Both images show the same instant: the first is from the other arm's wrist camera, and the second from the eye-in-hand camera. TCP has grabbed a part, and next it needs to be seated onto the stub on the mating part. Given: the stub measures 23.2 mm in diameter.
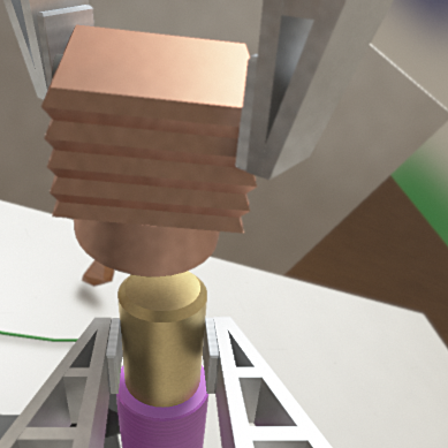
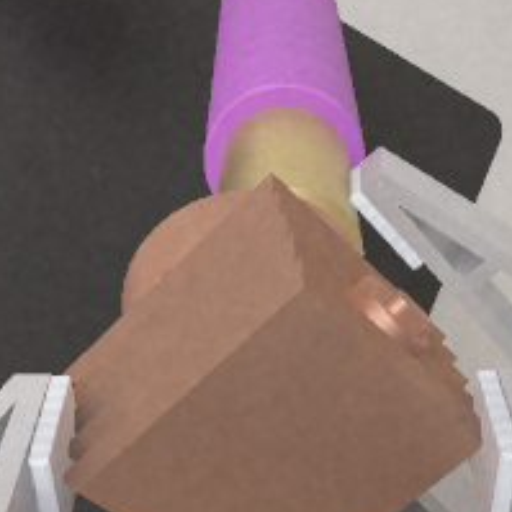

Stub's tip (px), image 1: (162, 286)
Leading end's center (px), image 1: (146, 229)
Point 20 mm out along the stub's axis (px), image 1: (162, 215)
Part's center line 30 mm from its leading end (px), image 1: (157, 101)
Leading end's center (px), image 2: (245, 302)
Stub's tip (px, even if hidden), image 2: (288, 263)
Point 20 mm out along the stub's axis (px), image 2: (291, 334)
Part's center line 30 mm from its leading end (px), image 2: (276, 432)
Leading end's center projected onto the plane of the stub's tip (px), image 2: (247, 257)
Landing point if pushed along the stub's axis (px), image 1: (147, 274)

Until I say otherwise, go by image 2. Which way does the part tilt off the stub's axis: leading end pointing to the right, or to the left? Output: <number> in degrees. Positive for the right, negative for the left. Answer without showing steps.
-8

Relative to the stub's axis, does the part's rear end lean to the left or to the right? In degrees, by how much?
Right, 8°

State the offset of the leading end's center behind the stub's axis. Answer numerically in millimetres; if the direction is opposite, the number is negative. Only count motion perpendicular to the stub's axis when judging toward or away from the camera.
-1

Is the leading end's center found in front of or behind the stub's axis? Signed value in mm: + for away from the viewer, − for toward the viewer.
-1

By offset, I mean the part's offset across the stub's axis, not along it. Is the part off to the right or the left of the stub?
It's off to the left.

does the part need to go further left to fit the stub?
no

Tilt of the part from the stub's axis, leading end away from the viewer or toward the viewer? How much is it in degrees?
0°

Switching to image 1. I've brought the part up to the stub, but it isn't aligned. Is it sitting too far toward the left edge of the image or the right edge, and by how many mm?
The left edge, 4 mm

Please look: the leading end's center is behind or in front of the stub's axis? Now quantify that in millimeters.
Behind, 5 mm

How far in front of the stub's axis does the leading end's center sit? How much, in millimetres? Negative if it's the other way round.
-5
